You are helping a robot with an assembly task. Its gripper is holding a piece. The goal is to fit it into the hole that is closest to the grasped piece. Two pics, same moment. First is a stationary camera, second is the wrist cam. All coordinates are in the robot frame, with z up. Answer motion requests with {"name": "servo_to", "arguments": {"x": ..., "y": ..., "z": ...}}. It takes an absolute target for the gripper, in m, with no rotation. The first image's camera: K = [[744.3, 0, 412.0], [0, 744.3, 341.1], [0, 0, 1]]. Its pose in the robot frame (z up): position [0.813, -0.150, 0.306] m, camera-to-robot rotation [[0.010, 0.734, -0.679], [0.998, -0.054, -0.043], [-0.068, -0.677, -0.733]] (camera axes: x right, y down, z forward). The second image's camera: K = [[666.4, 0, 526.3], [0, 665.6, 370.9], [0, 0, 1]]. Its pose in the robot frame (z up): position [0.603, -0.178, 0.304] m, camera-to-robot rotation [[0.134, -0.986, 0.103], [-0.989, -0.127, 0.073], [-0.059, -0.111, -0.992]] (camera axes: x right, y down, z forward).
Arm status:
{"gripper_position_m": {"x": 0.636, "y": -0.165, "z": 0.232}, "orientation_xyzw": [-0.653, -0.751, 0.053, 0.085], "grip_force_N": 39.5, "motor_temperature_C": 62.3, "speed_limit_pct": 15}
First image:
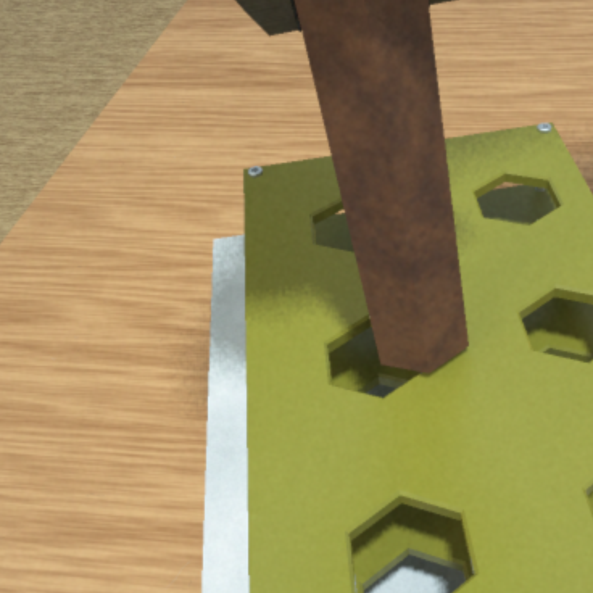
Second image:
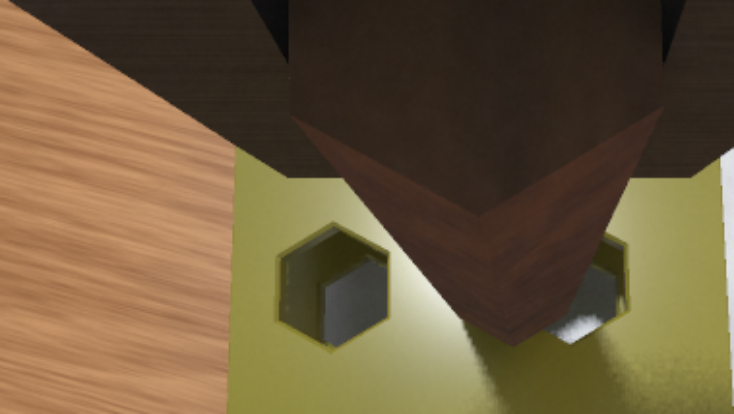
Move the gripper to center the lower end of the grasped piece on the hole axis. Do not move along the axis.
{"name": "servo_to", "arguments": {"x": 0.640, "y": -0.180, "z": 0.232}}
